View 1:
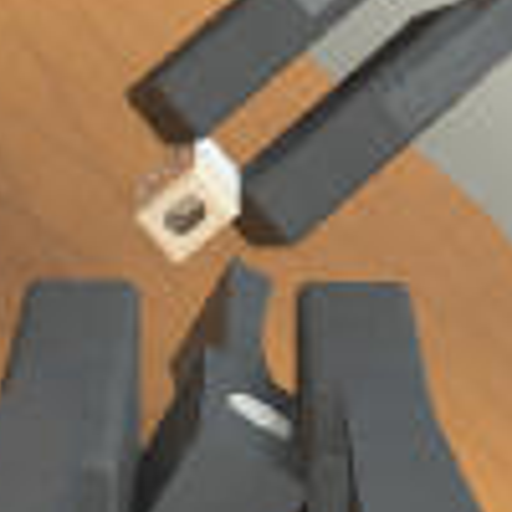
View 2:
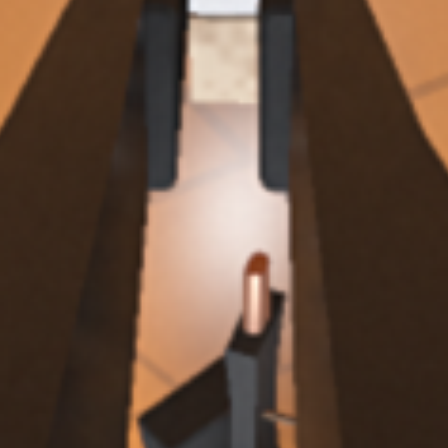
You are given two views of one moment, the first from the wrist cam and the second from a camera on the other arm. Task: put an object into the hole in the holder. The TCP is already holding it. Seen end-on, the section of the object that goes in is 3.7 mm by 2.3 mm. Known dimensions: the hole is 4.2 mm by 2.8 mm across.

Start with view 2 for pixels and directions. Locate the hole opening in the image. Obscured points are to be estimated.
(224, 77)
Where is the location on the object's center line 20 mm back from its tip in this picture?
(255, 374)
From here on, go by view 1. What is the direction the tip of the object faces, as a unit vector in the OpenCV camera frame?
[-0.02, -0.21, 0.98]
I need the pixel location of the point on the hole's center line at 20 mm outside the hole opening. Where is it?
(179, 261)
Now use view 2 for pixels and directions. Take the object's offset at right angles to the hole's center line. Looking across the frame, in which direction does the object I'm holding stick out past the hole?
To the right.
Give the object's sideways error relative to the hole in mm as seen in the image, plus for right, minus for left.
+3.5 mm
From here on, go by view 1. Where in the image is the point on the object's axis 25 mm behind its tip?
(218, 373)
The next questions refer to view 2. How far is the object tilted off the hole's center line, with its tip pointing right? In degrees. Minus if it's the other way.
0.0
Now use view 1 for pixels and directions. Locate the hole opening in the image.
(184, 216)
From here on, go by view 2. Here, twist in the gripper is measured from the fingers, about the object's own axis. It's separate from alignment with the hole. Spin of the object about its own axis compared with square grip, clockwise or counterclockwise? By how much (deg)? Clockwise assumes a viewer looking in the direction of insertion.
Can't tell exactly from this view: probably between 40.0° clockwise and 9.0° clockwise. A closer look or another angle would help.
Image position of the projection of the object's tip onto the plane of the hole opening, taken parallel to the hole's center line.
(260, 91)
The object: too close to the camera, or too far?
Too close
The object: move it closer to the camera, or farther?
Farther
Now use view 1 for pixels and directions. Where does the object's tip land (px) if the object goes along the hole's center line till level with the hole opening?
(224, 232)
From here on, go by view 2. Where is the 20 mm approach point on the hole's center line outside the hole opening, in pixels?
(224, 215)
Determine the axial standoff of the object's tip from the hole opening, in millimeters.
25.7
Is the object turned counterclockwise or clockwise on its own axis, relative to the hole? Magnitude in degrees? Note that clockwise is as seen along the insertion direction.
Can't tell exactly from this view: somewhere between 10.0° counterclockwise and 41.0° counterclockwise. A closer look or another angle would help.
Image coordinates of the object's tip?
(257, 263)
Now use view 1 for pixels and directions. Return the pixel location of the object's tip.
(221, 294)
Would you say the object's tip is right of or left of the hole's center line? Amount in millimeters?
3.6 mm right
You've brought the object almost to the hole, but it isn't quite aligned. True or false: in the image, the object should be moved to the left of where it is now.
True
